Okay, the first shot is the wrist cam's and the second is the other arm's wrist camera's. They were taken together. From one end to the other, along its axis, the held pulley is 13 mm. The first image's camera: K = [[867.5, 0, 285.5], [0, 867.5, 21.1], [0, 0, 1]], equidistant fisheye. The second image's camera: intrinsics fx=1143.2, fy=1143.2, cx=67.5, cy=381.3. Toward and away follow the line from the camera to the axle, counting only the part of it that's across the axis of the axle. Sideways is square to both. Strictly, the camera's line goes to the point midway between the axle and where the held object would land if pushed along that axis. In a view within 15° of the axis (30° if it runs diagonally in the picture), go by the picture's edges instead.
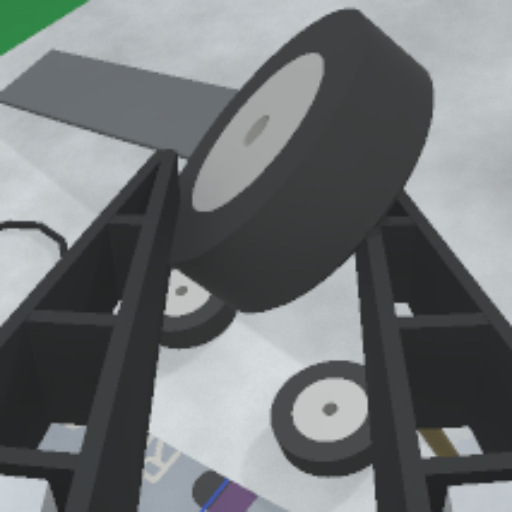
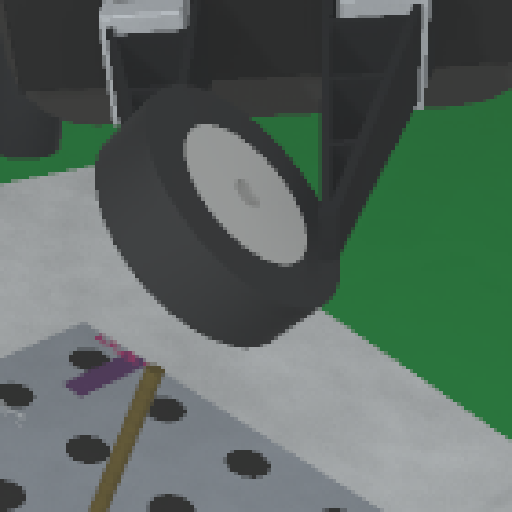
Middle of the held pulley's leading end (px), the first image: (325, 185)
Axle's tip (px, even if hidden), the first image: (384, 363)
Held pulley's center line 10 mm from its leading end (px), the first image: (271, 143)
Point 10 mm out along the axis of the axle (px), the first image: (363, 332)
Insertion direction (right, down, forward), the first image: [0.40, 0.75, 0.53]
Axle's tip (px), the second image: (154, 369)
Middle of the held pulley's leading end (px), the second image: (192, 238)
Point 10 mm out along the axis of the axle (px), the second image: (172, 325)
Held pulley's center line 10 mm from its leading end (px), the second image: (234, 204)
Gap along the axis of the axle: 32 mm
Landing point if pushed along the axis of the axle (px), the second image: (132, 391)
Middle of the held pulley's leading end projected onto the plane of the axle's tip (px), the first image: (396, 305)
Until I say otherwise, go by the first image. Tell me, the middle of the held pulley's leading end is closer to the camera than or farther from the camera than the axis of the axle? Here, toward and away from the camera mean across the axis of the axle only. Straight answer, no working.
Farther
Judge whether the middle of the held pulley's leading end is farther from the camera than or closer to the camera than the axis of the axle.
Farther
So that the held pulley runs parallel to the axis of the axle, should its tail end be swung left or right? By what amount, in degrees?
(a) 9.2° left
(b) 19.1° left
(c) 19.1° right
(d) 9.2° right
c
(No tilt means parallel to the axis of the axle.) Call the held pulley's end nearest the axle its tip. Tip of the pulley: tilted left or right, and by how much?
Right by 19.1°
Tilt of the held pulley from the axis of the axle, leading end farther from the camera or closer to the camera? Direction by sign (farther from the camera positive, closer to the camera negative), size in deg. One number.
-19.7
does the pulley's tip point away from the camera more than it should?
no
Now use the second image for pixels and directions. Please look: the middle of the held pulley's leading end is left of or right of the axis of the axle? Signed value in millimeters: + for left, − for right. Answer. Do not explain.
2
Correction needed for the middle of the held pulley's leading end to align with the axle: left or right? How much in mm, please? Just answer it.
2 mm right
